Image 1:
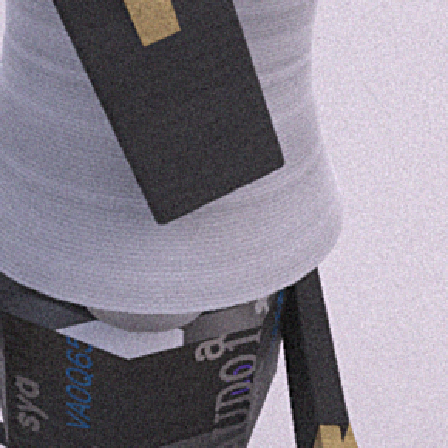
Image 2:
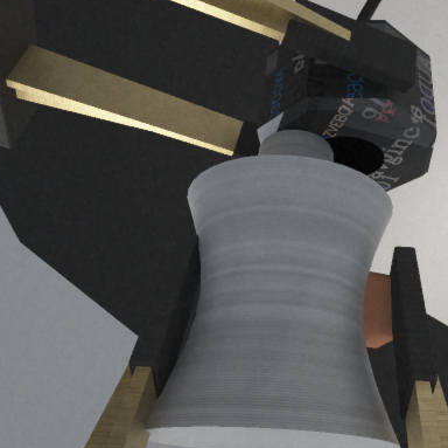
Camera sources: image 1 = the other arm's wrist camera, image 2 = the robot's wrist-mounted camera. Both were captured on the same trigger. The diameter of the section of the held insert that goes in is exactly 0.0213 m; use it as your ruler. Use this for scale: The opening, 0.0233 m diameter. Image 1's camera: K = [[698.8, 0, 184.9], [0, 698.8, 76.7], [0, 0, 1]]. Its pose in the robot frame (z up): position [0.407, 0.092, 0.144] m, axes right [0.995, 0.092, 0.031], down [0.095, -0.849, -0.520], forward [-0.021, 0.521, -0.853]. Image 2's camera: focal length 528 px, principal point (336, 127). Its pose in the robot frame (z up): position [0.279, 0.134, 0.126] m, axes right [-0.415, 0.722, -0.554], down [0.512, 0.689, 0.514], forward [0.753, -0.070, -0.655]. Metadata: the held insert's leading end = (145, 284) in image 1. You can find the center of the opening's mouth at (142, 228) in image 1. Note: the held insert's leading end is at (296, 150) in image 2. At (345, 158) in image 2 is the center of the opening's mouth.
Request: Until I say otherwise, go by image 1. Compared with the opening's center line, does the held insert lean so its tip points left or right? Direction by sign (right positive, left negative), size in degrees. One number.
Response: 0
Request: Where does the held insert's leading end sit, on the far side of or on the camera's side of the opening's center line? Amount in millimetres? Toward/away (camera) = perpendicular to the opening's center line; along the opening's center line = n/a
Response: Camera's side, 15 mm
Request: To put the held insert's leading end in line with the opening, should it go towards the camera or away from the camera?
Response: Away
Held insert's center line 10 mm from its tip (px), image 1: (148, 231)
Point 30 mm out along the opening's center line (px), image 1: (151, 69)
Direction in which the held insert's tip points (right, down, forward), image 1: [-0.07, 0.91, 0.40]
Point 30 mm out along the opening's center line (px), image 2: (342, 255)
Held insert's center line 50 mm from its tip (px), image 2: (279, 329)
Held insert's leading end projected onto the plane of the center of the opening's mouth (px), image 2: (296, 149)
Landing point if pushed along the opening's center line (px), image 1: (145, 285)
